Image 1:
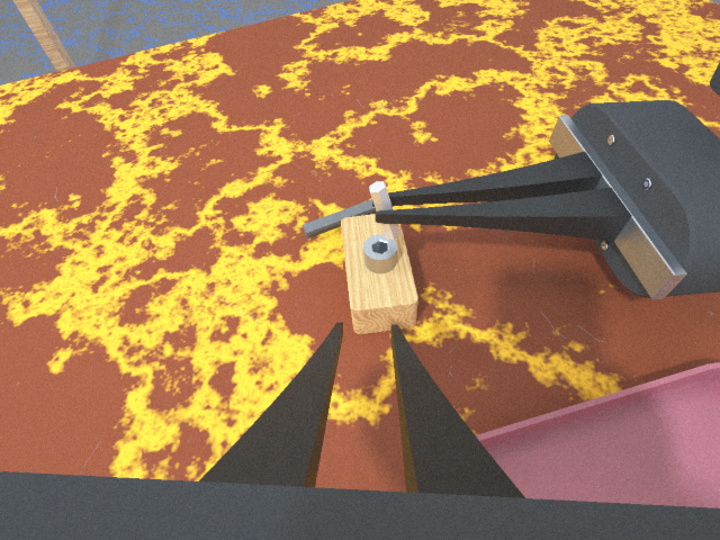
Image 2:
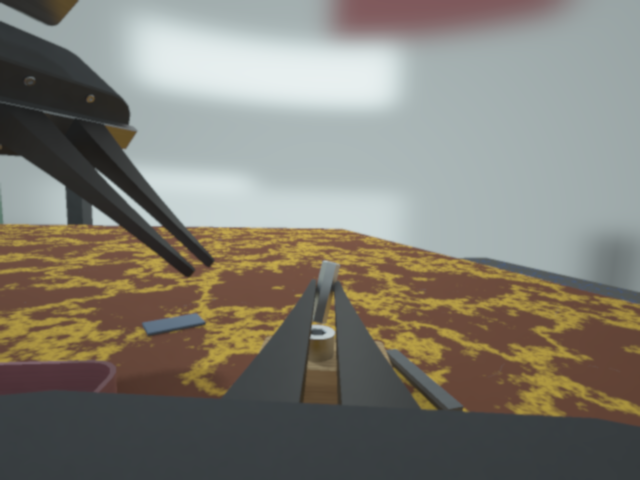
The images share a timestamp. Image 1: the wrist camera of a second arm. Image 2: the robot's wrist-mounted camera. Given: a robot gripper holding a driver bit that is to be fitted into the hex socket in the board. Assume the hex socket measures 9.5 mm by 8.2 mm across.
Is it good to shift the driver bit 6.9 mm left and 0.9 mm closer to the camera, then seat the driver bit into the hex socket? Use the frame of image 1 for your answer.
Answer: No. Swing the driver bit's back end 14° right and 10° closer to the camera, pivoting on its tip. Then make that move, and guide it straight in.
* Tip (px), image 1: (393, 235)
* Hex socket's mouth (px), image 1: (380, 246)
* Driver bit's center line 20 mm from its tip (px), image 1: (382, 203)
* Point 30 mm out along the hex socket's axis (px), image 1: (378, 205)
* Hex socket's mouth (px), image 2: (317, 331)
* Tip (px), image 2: (317, 322)
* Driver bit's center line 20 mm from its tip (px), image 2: (326, 282)
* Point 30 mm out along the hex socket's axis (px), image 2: (319, 275)
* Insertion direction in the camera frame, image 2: [-0.04, 0.99, 0.12]
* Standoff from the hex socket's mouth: 7.9 mm
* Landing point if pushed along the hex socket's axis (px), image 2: (316, 337)
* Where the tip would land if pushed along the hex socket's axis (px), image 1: (393, 245)

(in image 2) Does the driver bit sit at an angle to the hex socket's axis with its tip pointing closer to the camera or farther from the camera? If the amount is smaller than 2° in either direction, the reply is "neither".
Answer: Closer
